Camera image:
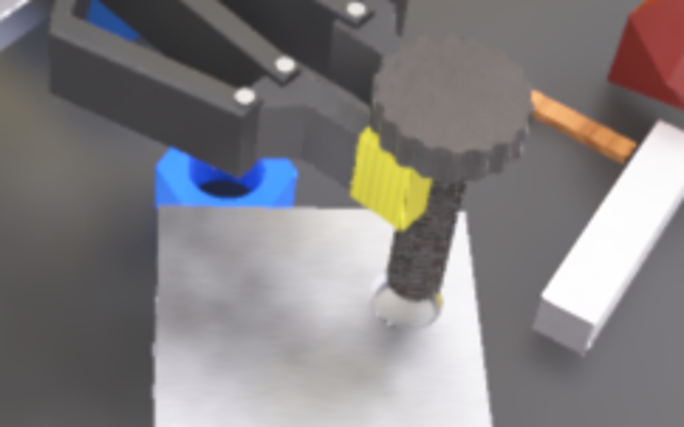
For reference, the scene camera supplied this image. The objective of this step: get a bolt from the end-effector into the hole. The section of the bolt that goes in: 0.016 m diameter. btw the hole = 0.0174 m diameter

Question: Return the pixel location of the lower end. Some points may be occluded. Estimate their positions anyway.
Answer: (413, 279)
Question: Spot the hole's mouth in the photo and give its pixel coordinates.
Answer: (406, 299)
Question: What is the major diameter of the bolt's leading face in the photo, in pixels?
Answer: 54
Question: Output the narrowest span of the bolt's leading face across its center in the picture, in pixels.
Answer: 43
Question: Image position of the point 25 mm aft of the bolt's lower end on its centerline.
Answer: (425, 223)
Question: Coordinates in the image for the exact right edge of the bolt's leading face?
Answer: (440, 285)
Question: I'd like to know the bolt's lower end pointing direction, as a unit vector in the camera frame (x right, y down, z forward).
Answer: [0.02, 0.67, 0.74]
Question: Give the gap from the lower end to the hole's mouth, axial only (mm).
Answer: 10
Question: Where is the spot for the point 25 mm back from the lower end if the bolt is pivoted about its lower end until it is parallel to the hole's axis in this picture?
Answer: (425, 223)
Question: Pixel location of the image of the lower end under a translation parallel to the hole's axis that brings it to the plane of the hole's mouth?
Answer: (409, 300)
